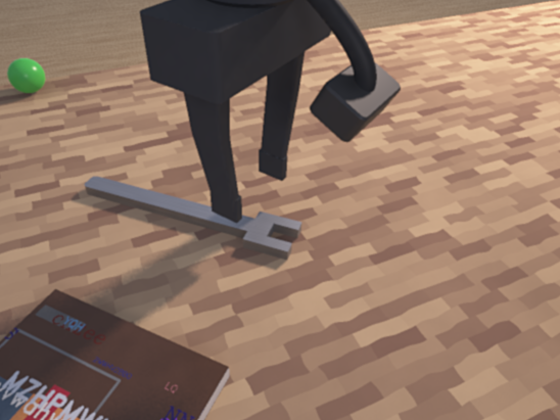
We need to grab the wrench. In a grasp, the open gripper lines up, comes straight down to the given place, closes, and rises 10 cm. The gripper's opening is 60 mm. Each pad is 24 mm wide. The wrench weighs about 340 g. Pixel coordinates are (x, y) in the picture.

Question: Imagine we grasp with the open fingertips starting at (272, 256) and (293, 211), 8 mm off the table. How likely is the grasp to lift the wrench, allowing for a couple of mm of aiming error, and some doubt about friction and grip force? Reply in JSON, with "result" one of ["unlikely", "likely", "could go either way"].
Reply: {"result": "could go either way"}
